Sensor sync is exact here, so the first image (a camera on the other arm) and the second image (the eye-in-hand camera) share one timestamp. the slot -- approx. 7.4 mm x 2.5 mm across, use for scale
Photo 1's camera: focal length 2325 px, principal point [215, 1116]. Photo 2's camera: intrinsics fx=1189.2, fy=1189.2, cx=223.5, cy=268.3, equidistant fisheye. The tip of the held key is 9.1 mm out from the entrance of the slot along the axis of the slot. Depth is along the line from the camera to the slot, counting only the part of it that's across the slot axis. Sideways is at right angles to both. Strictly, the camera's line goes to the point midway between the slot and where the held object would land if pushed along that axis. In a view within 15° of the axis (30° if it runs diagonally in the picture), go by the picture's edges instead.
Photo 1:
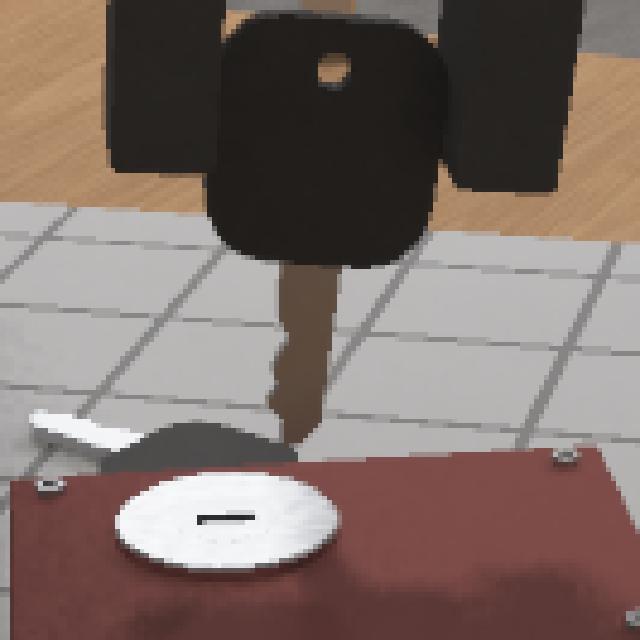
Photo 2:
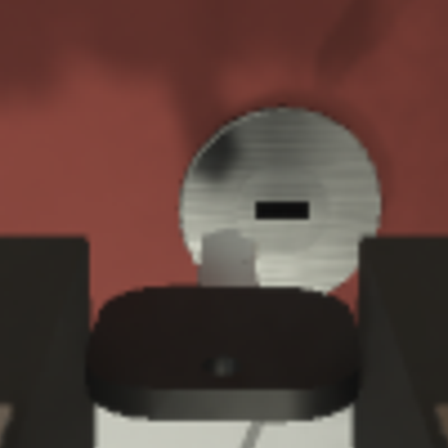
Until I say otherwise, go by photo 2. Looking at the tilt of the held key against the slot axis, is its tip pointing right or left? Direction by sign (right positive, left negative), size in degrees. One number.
8
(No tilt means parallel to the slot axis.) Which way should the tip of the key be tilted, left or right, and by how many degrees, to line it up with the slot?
Left, 8 degrees
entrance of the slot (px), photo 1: [226, 518]
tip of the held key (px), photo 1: [288, 442]
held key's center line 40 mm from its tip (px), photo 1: [329, 102]
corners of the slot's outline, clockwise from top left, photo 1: [196, 515], [255, 512], [256, 520], [198, 524]
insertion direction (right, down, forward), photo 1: [0.03, 0.78, 0.63]
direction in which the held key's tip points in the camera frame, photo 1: [-0.10, 0.80, 0.59]
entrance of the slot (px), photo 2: [282, 210]
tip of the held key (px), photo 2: [231, 237]
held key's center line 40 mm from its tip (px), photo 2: [223, 365]
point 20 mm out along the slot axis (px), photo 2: [307, 253]
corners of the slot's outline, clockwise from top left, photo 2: [255, 202], [309, 201], [308, 218], [255, 219]
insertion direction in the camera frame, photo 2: [-0.10, -0.31, 0.95]
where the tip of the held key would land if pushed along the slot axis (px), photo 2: [224, 218]
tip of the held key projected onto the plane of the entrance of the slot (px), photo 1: [289, 511]
